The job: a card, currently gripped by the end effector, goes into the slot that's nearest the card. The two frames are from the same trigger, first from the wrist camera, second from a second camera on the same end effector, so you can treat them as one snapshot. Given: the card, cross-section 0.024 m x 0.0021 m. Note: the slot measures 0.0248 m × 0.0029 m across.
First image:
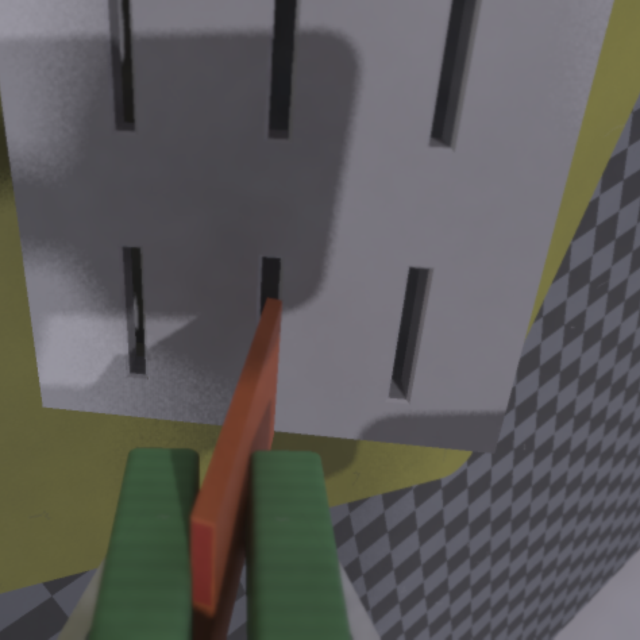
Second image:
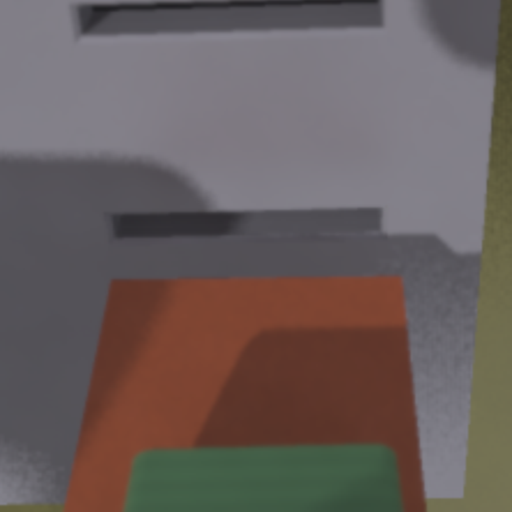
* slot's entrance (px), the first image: (267, 326)
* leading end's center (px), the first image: (271, 368)
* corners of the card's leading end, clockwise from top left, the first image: (267, 297), (282, 299), (274, 433), (260, 430)
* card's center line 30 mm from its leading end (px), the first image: (208, 593)
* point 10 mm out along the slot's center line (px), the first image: (265, 373)
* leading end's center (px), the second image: (256, 283)
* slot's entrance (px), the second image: (246, 226)
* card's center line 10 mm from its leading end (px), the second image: (250, 401)
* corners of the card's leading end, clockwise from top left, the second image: (111, 277), (401, 274), (400, 289), (115, 293)
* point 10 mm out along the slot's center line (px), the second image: (240, 313)
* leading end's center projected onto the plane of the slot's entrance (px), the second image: (259, 219)
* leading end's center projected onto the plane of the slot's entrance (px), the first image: (272, 333)
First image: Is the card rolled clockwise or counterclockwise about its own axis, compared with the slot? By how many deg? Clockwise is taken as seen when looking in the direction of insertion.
0 deg
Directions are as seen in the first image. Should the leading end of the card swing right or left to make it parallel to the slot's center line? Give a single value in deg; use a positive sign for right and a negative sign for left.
-9
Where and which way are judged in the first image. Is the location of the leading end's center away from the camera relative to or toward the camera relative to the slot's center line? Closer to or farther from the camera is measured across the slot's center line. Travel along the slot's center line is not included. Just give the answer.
away
